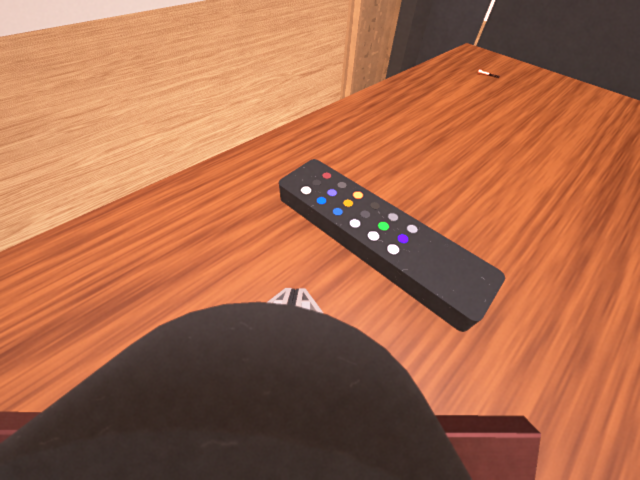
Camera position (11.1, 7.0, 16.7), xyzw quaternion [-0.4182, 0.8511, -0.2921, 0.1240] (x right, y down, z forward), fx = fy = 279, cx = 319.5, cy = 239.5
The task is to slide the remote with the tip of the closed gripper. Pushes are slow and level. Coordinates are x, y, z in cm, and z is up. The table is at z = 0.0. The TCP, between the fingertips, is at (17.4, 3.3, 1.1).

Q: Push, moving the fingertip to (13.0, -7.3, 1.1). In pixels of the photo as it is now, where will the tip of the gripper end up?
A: (461, 258)

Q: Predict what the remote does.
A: It slides, and turns counterclockwise by about 25° (seen from above).
